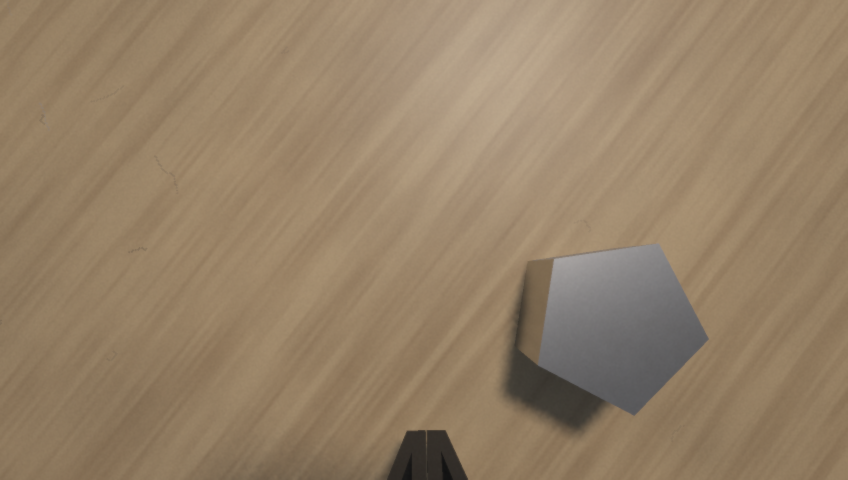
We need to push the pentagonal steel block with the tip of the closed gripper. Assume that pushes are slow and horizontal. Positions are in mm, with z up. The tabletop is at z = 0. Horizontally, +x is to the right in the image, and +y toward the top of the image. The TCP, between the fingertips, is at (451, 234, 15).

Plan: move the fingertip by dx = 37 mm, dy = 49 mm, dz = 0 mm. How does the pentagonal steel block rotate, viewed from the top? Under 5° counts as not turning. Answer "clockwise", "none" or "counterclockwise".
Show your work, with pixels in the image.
The push goes from (426, 454) to (565, 266).
In the image, it goes mostly up.
The center of mass is at (596, 317).
The push's line passes left of the center of mass.
Pushing up, left of the center of mass, turns it clockwise.
Answer: clockwise
